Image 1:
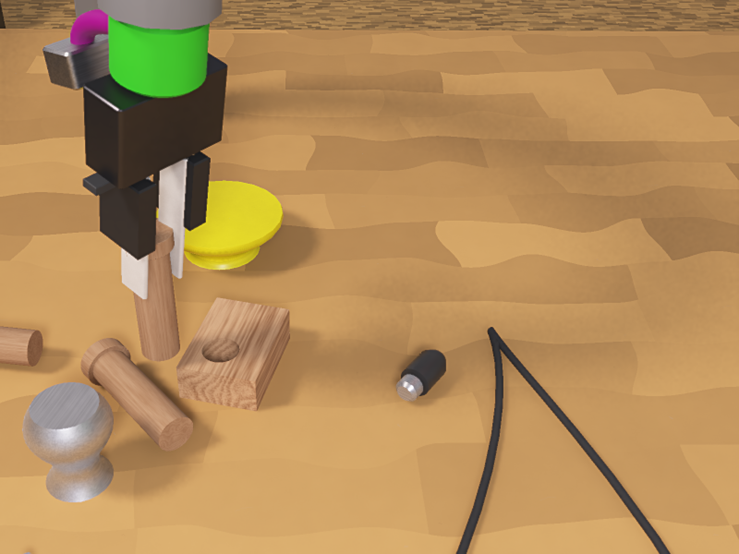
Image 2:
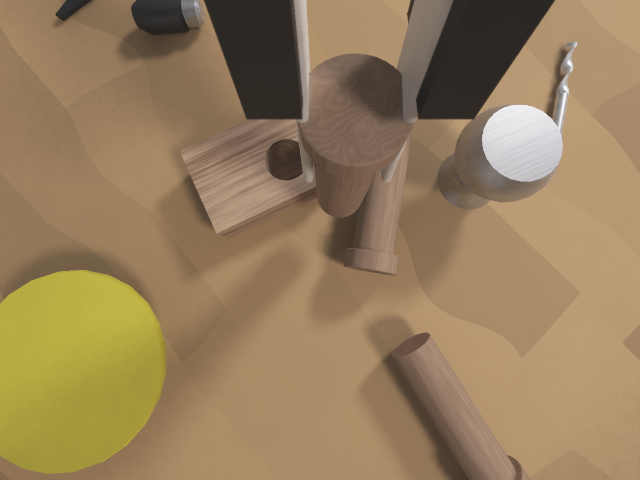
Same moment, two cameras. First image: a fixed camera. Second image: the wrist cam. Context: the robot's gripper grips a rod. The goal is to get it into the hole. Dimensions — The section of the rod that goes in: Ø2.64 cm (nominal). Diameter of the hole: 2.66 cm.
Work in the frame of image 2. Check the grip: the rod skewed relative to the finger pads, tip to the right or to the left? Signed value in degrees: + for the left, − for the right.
0
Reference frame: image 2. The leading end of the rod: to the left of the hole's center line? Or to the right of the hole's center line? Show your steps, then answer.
Tip at (339, 195), hole at (286, 159)
Gap along the axis ≈ 8.6 mm
Pushed straight in, it lands at (339, 198)
Its miss has a component of 47.4 px to the right
Scale that way ≈ 1.63 px/mm
Offset = 47.4 / 1.63 = 29.1 mm
Answer: Right
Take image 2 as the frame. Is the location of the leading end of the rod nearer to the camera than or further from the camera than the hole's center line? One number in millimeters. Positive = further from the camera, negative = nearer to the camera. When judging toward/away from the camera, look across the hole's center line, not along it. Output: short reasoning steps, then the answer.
Image 2: tip at (339, 195), hole at (286, 159)
Image 1: tip at (161, 348), hole at (220, 350)
Let g be the gap along the axis, d the offset away from image 2's camera, and s the offset to the right in image 2
s ≈ 29.1 mm
In image 2 it looks -28.3 mm out along the axis: 0.37 g + 0.91 d - 0.18 s = -28.3
In image 1 it looks 4.6 mm out along the axis: 0.76 g - 0.43 d - 0.49 s = 4.6
Solving: g = 8.5 mm, d = -28.8 mm
Answer: -28.8
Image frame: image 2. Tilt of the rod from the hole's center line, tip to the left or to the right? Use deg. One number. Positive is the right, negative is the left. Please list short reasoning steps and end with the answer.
Tip at (339, 195)
50 mm back along its center line: (345, 166)
If it were straight, that would be at (345, 166)
The difference has a component of 0.0 px to the left
At about 2.33 px/mm, that's 0.0 / 2.33 = 0.0 mm
Its rear end leans asin(0.0 / 50) = 0° that way
Answer: 0
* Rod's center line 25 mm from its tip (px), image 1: (157, 320)
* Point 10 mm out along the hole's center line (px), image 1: (219, 339)
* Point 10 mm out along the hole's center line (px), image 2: (284, 153)
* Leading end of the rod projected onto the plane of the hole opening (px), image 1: (162, 358)
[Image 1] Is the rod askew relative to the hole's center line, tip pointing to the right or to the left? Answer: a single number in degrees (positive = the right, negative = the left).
0
